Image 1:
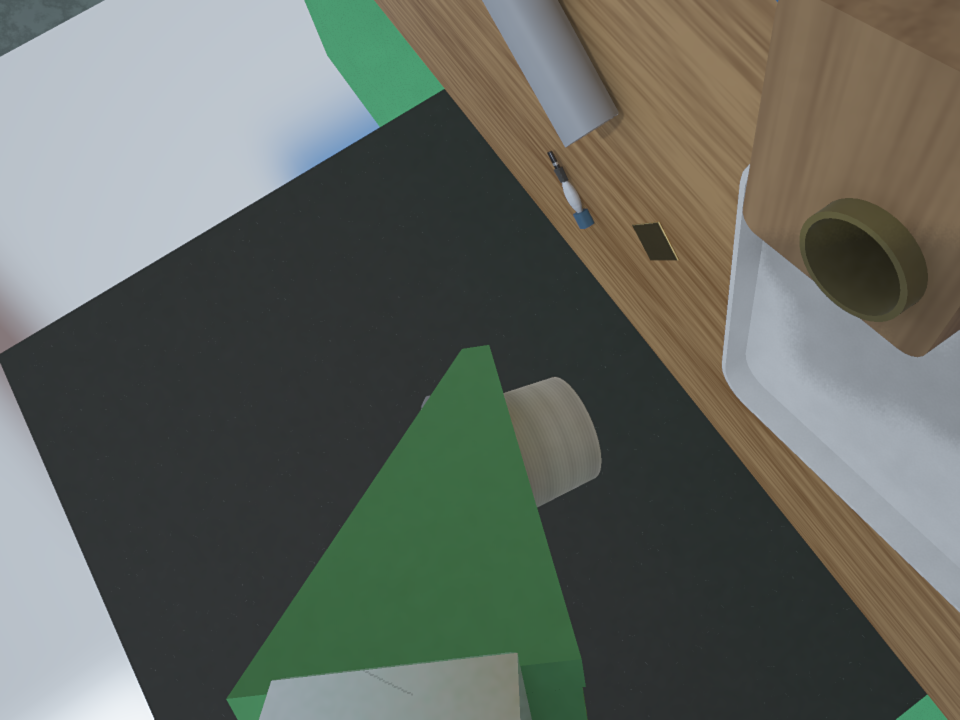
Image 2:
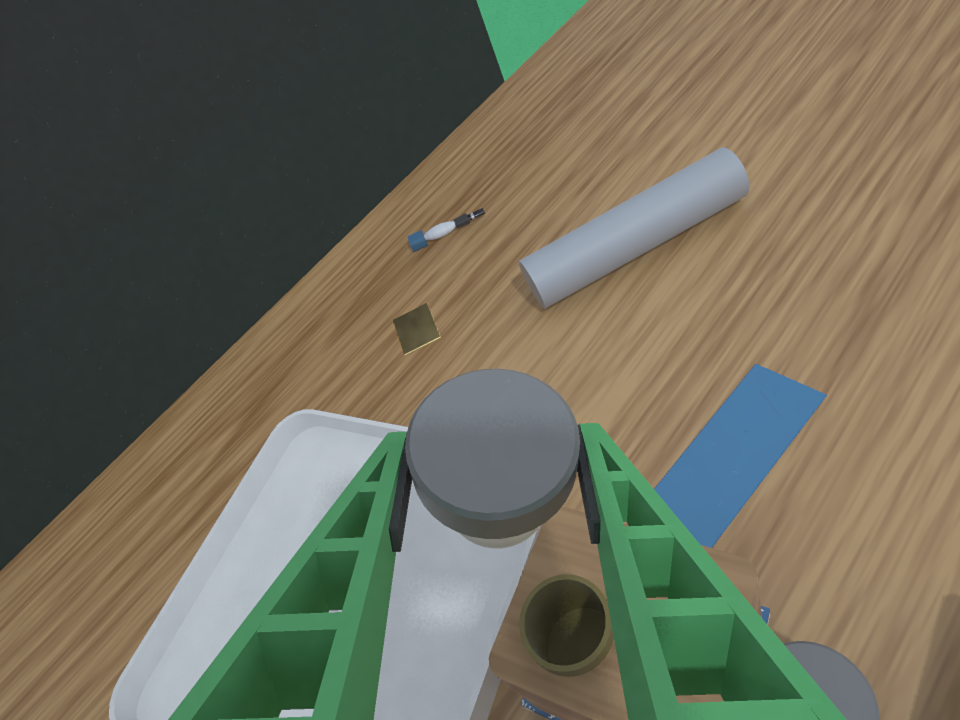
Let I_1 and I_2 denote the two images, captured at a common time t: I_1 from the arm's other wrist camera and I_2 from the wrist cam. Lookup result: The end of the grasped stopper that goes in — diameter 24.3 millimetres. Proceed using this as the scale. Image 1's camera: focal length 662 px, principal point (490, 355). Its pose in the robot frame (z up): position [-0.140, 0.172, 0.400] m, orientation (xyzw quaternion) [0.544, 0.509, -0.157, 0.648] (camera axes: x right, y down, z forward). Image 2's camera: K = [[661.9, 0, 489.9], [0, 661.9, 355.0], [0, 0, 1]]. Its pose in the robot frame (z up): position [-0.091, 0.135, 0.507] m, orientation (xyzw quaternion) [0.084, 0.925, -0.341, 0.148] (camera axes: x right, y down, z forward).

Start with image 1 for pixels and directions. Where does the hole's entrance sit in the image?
(849, 267)

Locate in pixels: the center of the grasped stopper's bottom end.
(571, 427)

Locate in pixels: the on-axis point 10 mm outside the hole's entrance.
(814, 292)

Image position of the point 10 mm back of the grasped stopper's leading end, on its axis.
(530, 444)

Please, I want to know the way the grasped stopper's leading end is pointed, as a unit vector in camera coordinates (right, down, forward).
[0.90, -0.32, 0.29]

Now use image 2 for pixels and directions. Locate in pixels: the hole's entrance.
(564, 620)

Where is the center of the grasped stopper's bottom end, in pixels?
(497, 499)

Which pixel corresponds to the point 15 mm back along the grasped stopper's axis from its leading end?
(494, 467)

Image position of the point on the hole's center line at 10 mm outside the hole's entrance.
(555, 610)

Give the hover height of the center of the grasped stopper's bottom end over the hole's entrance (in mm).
72 mm

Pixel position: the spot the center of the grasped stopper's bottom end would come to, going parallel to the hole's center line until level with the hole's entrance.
(573, 604)

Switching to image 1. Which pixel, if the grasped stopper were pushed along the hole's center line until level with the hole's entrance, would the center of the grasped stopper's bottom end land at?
(831, 251)

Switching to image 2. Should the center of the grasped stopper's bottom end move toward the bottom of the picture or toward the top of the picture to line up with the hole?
Down

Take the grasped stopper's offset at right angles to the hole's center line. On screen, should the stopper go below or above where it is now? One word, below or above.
below

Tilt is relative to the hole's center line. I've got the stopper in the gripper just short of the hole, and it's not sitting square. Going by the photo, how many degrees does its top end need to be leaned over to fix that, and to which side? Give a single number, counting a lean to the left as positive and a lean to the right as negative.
17°

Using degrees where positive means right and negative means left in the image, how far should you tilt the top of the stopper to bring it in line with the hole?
-17°

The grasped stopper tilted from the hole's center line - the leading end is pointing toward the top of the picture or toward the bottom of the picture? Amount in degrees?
Up, 2°

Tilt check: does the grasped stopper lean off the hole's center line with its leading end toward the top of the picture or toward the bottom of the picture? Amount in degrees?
Up, 2°
